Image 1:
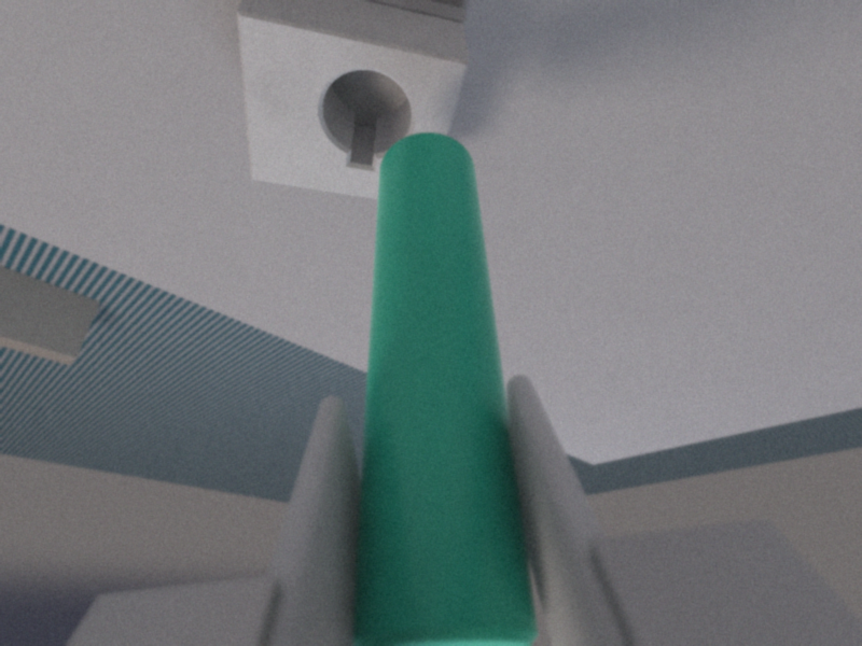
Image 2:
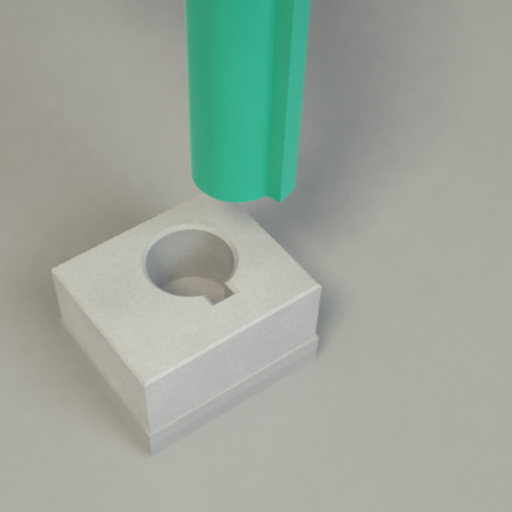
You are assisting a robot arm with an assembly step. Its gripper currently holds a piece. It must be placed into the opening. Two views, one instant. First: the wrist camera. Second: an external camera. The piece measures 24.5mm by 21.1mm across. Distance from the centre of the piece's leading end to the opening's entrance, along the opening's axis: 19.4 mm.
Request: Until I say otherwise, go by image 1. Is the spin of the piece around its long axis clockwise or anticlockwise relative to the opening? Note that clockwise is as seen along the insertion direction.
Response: anticlockwise
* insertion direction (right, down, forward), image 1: [-0.03, -0.79, 0.61]

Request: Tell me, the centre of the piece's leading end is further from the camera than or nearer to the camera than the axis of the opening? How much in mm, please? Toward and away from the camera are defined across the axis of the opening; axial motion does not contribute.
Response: further, 1.3 mm

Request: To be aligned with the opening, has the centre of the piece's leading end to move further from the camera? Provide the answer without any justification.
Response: no
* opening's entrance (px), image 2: (189, 259)
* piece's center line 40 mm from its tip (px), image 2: (239, 17)
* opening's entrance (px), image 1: (367, 116)

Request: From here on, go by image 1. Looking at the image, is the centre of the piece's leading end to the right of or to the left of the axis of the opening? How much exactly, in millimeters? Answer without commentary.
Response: right, 14.2 mm

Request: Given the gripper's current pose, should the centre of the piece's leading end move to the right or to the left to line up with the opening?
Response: left
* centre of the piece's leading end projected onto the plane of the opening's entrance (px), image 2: (236, 231)
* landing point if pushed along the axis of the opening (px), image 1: (425, 125)
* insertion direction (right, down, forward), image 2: [0.04, 0.57, 0.82]
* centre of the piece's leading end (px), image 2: (237, 172)
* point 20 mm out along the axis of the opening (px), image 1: (362, 166)
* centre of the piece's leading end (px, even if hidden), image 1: (427, 173)
